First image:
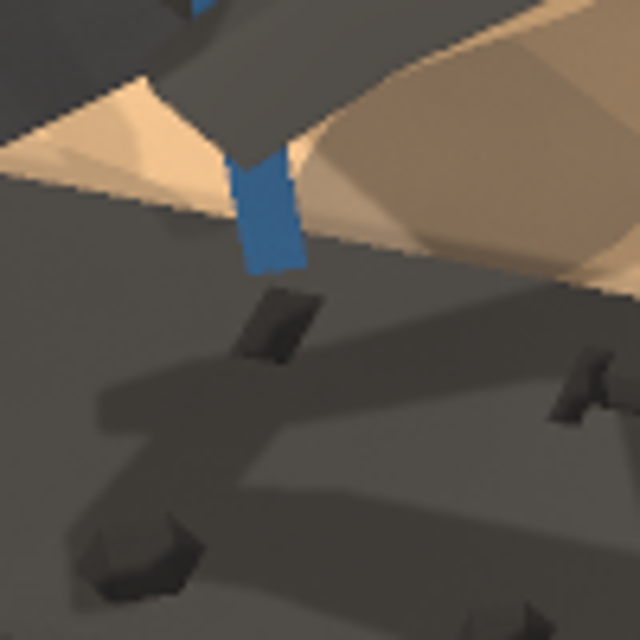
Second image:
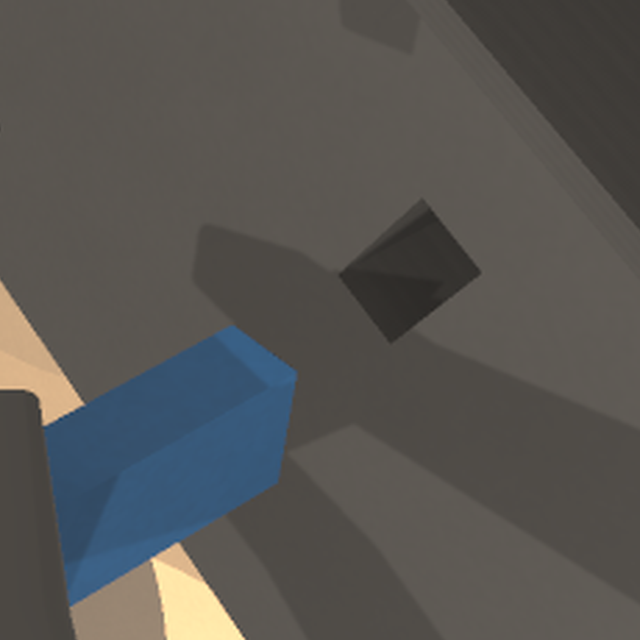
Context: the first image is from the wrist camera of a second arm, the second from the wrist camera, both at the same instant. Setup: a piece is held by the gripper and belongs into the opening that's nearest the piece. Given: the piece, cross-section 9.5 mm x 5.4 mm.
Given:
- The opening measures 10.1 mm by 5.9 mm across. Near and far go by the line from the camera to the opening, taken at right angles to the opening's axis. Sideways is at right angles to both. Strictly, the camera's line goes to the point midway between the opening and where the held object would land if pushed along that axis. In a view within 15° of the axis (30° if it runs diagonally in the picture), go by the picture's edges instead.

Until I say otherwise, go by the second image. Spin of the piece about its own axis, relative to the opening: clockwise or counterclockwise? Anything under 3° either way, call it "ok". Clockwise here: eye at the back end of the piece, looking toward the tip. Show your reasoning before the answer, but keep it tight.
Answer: Across its tip, its midline runs from (228, 379) to (290, 427)
Matched to the opening, that would run from (233, 367) to (284, 438)
So it's rolled about 28° counterclockwise
=> Counterclockwise
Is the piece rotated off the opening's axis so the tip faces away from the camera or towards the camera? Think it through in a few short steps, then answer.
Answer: Tip at (258, 403)
10 mm back along its center line: (134, 474)
If it were straight, that would be at (138, 471)
The difference has a component of 5.0 px away from the camera
At about 8.83 px/mm, that's 5.0 / 8.83 = 0.6 mm
Its back end leans asin(0.6 / 10) = 3° that way, so its tip points towards the camera
=> Towards
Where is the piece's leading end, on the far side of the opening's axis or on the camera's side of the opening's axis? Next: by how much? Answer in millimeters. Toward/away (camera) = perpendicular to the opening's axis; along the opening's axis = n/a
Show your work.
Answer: The second image: tip at (258, 403), opening at (405, 273)
The first image: tip at (273, 237), opening at (278, 325)
Let g be the gap along the axis, d the offset away from the second image's camera, and s the offset downward in the second image
s ≈ 2.5 mm
In the second image it looks 11.2 mm out along the axis: 0.72 g + 0.69 d - 0.01 s = 11.2
In the first image it looks 8.0 mm out along the axis: 0.75 g - 0.54 d - 0.38 s = 8.0
Solving: g = 13.5 mm, d = 2.2 mm
=> Far side, 2.2 mm
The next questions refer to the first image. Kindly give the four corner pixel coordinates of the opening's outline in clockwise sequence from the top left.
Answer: (269, 285), (326, 297), (286, 365), (228, 354)
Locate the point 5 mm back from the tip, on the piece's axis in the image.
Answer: (265, 197)
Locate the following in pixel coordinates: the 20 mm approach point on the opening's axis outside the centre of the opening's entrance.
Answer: (252, 162)
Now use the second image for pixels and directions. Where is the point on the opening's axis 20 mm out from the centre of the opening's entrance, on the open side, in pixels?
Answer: (178, 399)
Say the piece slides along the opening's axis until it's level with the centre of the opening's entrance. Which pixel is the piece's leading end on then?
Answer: (405, 318)
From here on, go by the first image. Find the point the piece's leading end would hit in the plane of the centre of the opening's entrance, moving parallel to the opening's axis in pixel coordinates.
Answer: (290, 346)
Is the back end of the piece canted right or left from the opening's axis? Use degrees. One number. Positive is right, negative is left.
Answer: -2
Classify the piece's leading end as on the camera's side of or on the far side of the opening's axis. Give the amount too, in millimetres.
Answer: Camera's side, 3.2 mm
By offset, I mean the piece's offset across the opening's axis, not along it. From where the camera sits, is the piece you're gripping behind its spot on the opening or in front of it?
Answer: In front
